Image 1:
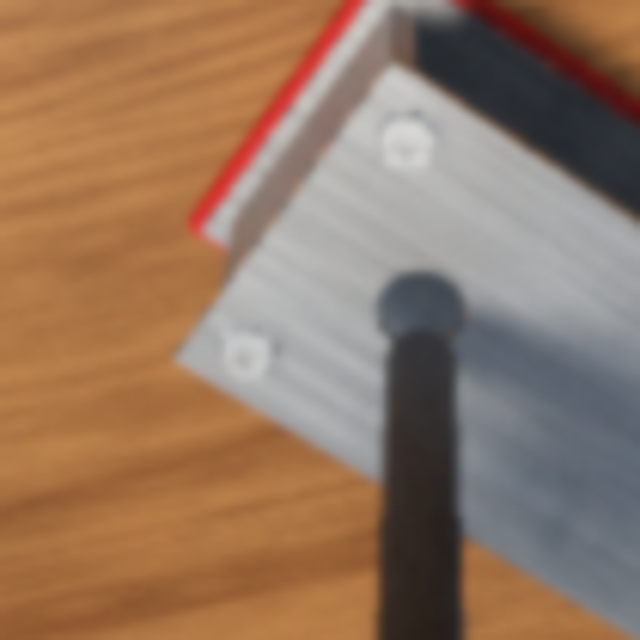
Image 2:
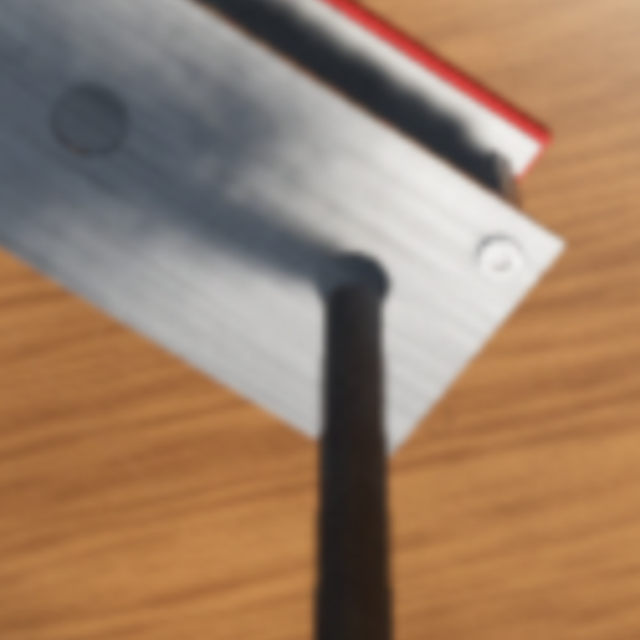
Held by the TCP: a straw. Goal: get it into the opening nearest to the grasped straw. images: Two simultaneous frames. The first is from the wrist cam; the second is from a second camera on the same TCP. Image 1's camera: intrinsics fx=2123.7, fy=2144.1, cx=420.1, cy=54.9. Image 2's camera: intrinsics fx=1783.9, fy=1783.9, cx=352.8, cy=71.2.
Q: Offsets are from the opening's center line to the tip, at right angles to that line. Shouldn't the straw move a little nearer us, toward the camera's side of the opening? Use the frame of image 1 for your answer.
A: Yes
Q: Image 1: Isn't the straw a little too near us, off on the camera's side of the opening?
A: No
